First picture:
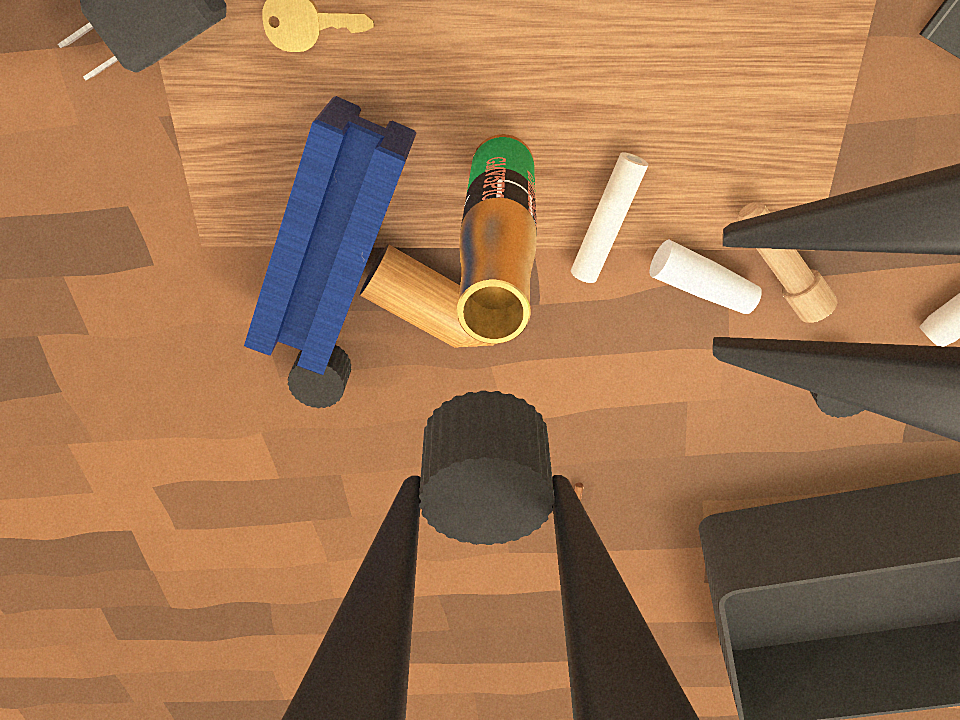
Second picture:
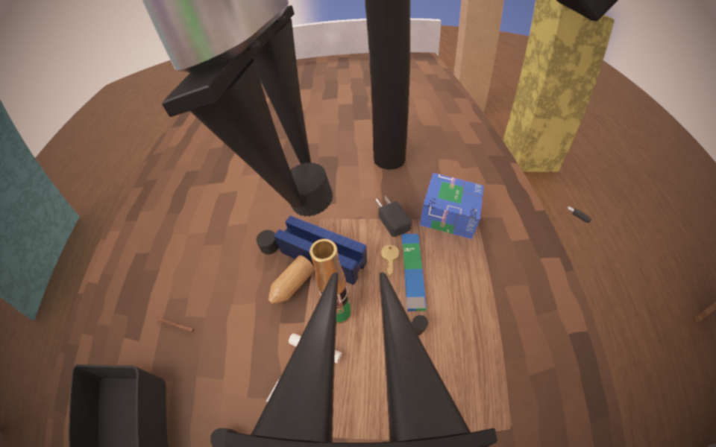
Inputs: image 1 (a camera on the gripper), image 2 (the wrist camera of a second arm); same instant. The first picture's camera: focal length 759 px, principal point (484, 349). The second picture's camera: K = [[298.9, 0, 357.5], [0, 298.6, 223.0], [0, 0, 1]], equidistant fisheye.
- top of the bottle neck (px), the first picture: (493, 313)
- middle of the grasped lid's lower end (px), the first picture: (485, 436)
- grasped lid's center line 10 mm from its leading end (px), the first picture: (486, 472)
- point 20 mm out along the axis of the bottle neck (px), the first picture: (490, 353)
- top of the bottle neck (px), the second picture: (323, 249)
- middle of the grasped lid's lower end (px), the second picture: (312, 199)
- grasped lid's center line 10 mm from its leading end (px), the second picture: (307, 187)
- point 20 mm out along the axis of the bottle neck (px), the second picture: (319, 232)
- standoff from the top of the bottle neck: 52.5 mm
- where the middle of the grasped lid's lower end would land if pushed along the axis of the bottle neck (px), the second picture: (324, 249)
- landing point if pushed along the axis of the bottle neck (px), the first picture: (493, 311)
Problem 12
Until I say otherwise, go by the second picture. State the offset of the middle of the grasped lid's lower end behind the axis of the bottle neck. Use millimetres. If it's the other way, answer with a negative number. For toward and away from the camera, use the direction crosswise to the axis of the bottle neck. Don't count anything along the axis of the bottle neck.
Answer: -0.3
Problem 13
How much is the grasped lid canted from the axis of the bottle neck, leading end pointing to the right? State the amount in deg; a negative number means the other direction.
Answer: 7
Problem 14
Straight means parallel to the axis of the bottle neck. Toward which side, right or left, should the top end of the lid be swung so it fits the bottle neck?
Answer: right
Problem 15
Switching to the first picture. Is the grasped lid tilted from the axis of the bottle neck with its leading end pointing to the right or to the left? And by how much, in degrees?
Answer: 3° left
